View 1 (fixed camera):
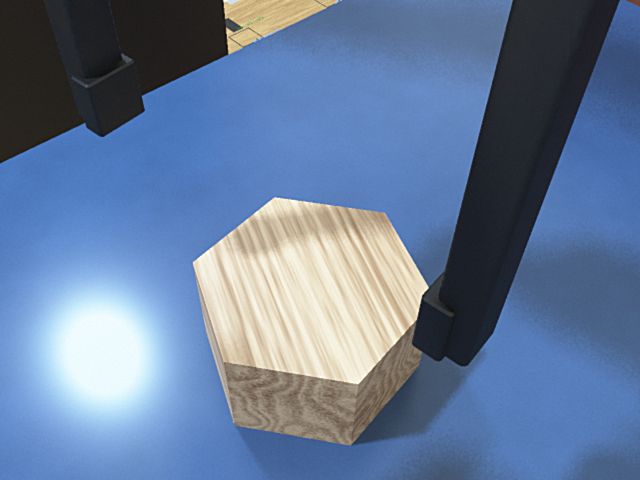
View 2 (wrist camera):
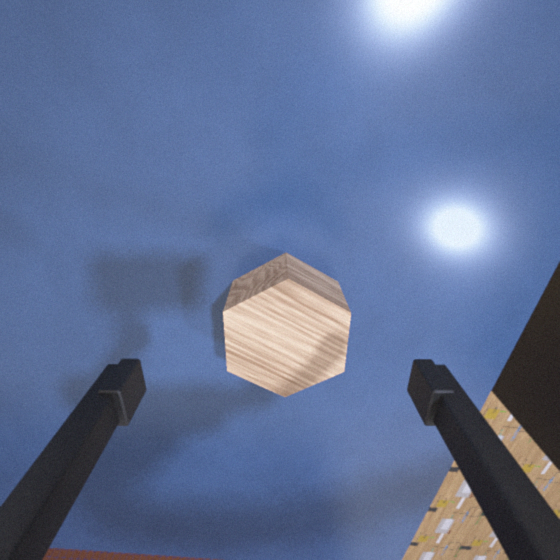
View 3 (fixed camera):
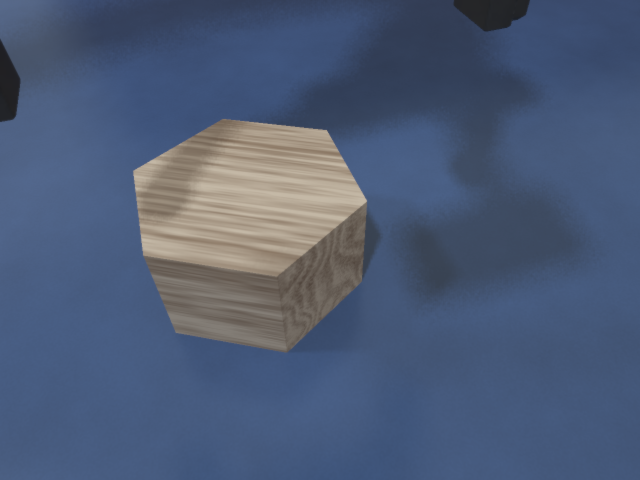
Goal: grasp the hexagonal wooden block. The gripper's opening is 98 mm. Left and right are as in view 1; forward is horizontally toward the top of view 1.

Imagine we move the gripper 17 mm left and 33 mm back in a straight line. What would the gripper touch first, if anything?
Nothing
